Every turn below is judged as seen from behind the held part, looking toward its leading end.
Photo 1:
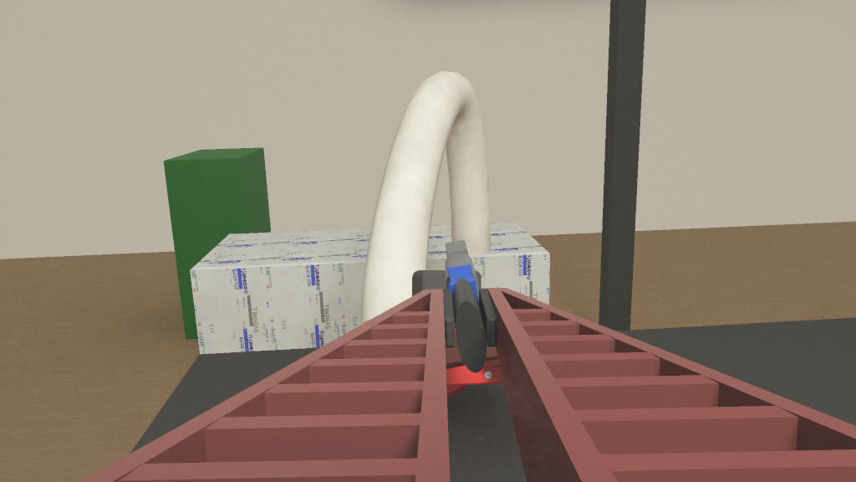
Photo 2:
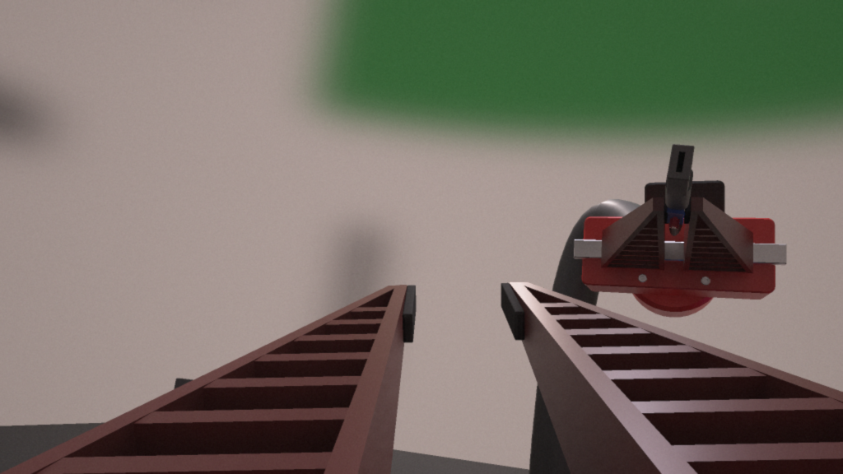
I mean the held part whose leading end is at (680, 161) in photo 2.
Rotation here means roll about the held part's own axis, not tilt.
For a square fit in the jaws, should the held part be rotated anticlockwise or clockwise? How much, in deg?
clockwise, 8 degrees
